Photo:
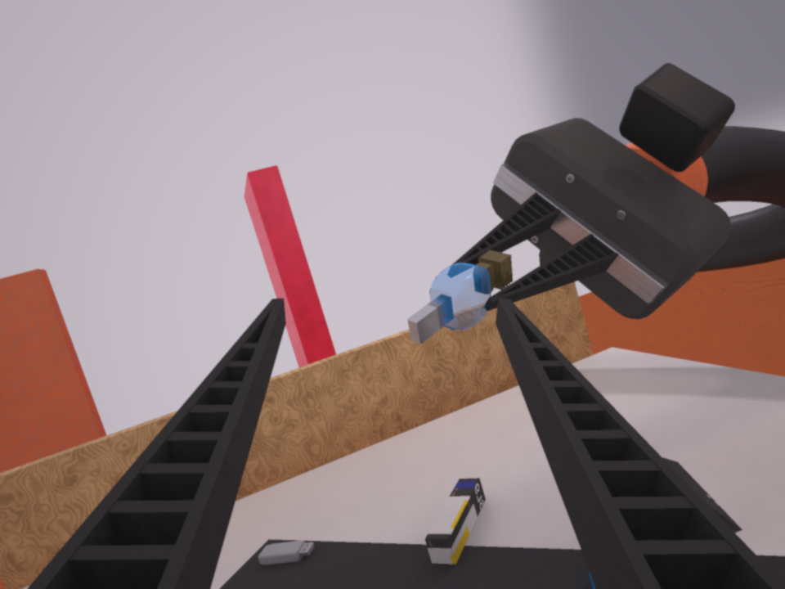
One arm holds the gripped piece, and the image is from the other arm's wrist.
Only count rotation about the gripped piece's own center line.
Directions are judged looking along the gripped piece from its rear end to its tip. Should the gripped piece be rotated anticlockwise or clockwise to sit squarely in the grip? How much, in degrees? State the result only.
29° anticlockwise
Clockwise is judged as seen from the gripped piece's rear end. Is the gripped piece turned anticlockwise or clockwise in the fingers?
clockwise
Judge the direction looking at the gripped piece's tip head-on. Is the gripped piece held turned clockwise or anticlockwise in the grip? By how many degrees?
29° anticlockwise
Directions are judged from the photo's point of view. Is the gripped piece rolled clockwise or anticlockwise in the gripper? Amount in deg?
29° anticlockwise
